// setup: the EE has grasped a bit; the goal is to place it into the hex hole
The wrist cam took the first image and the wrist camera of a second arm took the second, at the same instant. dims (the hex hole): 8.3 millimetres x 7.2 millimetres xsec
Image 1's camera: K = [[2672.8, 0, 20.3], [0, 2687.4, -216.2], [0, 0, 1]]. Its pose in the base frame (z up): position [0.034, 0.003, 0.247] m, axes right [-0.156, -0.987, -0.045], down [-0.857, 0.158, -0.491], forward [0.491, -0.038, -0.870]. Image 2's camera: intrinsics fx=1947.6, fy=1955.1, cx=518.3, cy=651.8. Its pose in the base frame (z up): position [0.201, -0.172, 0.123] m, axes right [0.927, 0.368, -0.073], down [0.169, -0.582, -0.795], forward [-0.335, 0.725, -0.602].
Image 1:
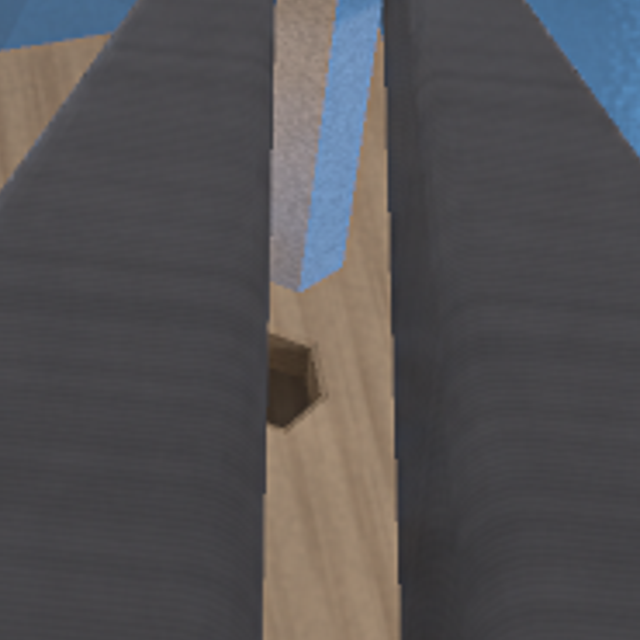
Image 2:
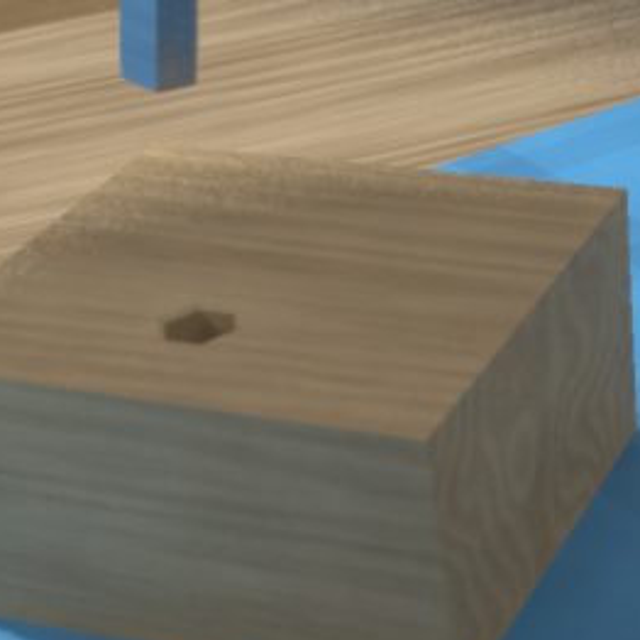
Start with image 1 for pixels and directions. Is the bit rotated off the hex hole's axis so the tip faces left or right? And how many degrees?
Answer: 0°
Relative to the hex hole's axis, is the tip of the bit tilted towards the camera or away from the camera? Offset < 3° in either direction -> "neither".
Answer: Towards
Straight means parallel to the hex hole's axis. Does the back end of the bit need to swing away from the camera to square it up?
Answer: No
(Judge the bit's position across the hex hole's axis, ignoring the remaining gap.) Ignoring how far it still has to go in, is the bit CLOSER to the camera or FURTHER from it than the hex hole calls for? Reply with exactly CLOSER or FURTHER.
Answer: FURTHER
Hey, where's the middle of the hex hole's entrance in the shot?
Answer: (273, 377)
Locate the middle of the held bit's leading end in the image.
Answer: (290, 250)
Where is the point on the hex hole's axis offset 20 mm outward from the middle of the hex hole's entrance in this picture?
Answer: (283, 297)
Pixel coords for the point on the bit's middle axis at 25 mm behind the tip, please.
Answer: (317, 34)
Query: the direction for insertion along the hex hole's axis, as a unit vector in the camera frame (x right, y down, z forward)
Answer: [0.05, 0.49, 0.87]
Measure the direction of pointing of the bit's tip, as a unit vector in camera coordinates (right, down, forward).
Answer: [0.00, 0.70, 0.71]
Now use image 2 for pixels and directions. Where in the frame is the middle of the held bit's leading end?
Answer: (159, 73)
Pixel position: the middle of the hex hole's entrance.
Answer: (199, 323)
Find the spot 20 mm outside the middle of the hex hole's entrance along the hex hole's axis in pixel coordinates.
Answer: (164, 138)
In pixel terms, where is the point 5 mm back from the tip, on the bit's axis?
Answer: (159, 25)
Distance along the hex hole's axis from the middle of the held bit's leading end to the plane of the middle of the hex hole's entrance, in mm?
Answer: 26.7 mm
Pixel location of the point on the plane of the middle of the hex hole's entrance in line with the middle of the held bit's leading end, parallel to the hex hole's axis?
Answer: (207, 327)
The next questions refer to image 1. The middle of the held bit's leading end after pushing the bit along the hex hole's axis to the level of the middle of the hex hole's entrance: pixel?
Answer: (276, 361)
